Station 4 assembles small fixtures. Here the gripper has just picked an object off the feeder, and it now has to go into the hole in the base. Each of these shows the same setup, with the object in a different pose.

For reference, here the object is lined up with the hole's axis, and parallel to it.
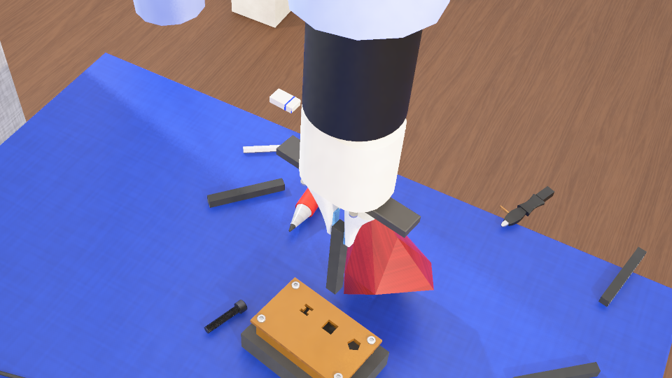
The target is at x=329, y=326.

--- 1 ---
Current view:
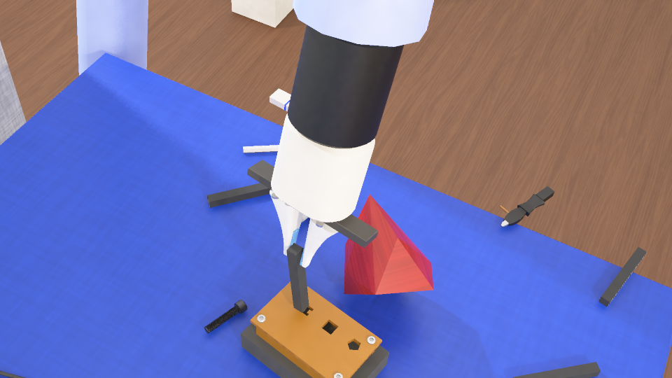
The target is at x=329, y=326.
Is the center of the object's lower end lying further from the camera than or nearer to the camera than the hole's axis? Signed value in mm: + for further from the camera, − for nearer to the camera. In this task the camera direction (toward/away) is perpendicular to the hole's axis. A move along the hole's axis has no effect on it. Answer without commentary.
11.7
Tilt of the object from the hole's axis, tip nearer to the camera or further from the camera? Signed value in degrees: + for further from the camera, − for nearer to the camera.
-2
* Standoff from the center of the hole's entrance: 4.5 mm

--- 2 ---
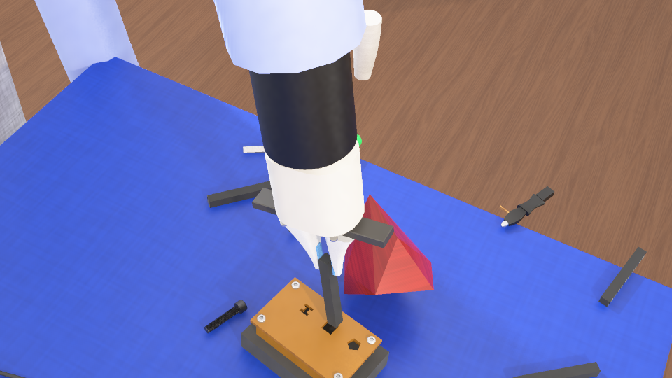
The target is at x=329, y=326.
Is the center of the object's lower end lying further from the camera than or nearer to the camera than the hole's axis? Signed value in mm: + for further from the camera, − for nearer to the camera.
1.9
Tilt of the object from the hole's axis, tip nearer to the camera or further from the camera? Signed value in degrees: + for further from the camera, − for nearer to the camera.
-6
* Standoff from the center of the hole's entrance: 3.9 mm
